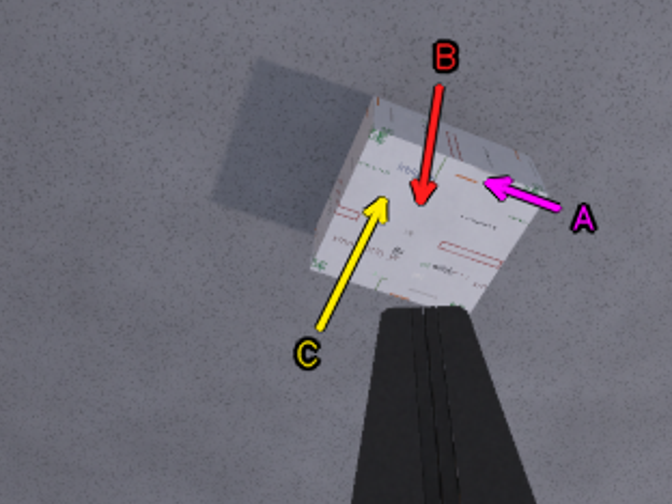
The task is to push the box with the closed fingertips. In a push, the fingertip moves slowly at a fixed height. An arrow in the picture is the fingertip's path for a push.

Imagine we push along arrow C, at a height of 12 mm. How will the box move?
It slides, and turns clockwise by about 15° (seen from above).
